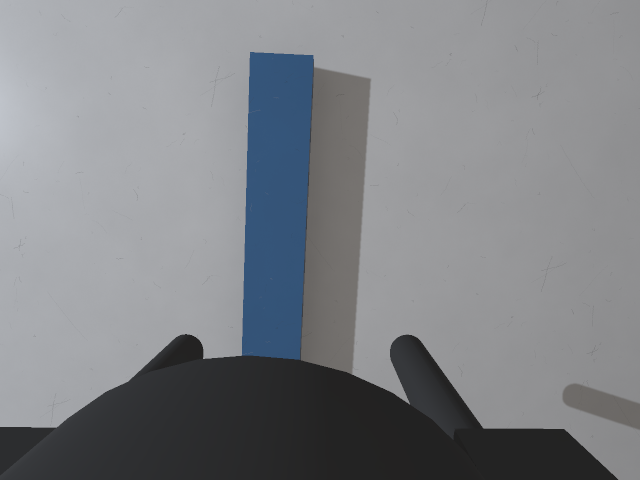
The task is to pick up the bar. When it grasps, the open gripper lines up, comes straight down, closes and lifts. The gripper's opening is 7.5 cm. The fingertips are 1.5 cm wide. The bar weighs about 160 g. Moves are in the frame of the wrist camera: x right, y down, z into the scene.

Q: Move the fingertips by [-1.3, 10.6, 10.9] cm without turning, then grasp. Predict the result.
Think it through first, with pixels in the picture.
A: Open fingertips: [236, 450] and [341, 450]
Their height above the table: 0.8 cm
Way in: clear.
Between the pads: nothing. They close 0.2 cm to the side of it.
Answer: The fingers miss it, and close on air.

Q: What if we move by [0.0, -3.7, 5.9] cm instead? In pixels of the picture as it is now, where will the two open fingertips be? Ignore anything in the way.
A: [238, 253] and [369, 253]

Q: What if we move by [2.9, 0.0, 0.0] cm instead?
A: [276, 352] and [463, 352]
